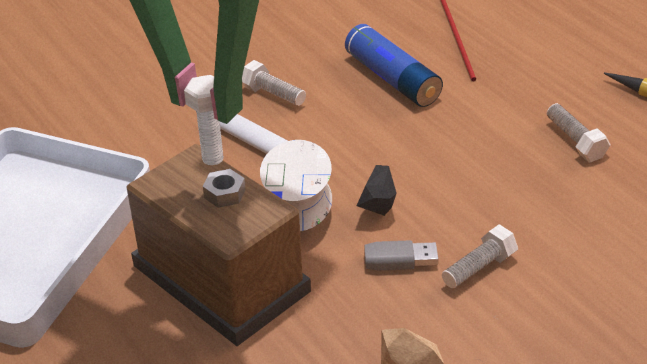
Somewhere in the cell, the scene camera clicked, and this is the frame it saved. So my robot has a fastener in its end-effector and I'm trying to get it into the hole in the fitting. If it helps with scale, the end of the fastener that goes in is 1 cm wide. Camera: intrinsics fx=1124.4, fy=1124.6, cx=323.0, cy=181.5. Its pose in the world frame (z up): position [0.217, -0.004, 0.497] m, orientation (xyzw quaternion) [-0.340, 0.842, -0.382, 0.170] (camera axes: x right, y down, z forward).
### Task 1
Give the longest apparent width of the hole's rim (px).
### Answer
23
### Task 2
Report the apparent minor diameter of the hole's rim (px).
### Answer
15
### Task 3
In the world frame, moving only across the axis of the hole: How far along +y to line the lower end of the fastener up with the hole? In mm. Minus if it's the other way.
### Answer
-1.1
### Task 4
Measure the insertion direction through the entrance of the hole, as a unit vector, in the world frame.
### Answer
[0.00, 0.00, -1.00]
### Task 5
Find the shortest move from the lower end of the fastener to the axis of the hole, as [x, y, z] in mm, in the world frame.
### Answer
[-4.5, -1.1, 0.0]
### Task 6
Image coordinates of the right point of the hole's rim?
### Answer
(234, 180)
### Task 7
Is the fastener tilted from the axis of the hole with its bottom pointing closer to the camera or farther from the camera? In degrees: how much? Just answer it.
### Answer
0.0°
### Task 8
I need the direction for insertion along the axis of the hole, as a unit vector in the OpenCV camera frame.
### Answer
[0.03, 0.76, 0.65]
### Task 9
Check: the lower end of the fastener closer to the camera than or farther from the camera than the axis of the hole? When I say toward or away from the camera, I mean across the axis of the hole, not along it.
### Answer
Farther
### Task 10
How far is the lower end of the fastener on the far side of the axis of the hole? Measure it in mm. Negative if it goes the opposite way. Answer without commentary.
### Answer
2.9
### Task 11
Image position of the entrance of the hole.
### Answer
(223, 182)
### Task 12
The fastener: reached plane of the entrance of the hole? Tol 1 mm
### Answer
No
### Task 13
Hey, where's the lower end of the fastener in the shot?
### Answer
(212, 159)
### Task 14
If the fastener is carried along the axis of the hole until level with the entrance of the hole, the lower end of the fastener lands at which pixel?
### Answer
(215, 179)
